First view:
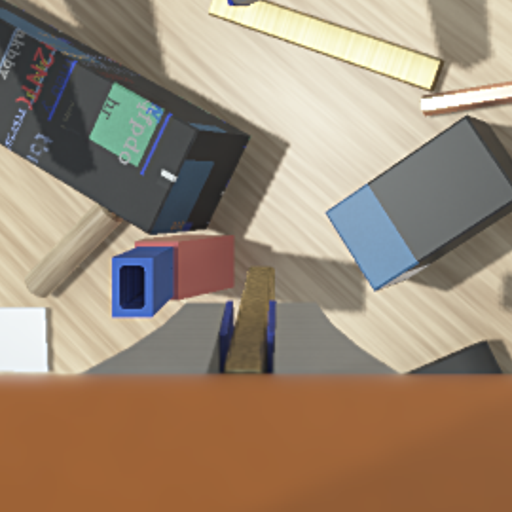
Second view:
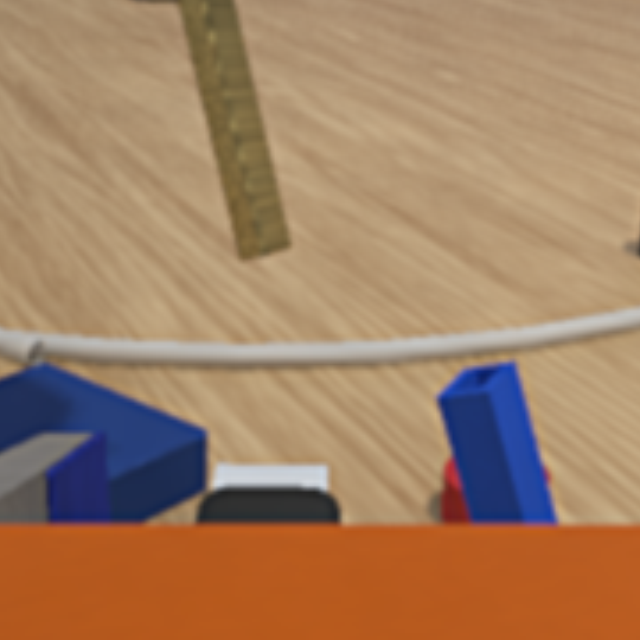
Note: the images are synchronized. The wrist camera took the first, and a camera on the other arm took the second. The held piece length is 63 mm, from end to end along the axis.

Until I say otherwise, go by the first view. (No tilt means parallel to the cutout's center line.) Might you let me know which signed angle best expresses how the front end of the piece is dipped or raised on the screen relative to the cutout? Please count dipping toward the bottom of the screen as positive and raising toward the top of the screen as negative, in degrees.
-6°
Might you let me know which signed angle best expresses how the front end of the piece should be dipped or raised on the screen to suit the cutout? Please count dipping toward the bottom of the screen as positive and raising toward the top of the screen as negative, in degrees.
+6°
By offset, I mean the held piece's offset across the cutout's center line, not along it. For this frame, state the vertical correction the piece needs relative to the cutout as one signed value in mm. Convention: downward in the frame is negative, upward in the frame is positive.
-1.9 mm
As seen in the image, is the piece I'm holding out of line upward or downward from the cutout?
upward
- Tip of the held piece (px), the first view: (261, 289)
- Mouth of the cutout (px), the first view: (132, 287)
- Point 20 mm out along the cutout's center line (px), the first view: (115, 298)
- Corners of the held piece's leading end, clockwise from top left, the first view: (248, 266), (275, 266), (275, 313), (248, 313)
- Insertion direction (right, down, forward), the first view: [0.00, -0.02, 1.00]
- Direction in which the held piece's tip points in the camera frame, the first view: [0.01, -0.13, 0.99]
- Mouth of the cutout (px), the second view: (476, 379)
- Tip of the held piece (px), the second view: (266, 254)
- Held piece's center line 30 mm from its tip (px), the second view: (217, 46)
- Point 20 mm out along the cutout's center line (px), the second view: (439, 245)
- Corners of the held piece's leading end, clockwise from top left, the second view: (237, 261), (267, 252), (294, 247), (265, 256)
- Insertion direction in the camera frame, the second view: [0.25, 0.94, 0.24]
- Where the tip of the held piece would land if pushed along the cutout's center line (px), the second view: (313, 405)
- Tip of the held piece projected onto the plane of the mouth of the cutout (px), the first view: (264, 277)
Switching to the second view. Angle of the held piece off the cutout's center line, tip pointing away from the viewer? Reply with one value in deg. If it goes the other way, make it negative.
-5
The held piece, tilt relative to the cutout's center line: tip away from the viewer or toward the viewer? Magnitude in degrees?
Toward, 5°
